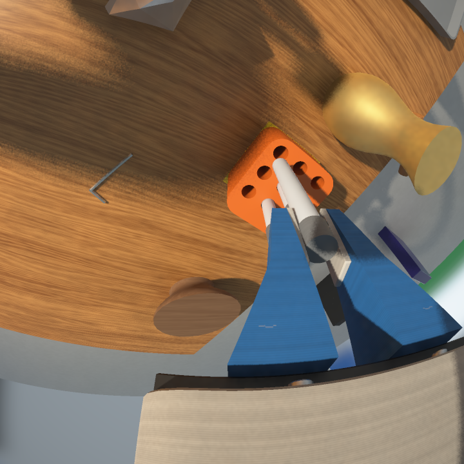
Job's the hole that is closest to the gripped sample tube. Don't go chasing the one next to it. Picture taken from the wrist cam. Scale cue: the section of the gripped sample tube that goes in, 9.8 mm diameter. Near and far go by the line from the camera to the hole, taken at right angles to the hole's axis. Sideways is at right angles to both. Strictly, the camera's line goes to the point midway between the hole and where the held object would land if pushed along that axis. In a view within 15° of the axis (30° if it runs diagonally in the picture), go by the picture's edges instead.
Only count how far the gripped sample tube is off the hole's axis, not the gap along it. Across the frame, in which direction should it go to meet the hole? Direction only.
right
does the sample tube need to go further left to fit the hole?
no
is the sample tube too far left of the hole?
yes
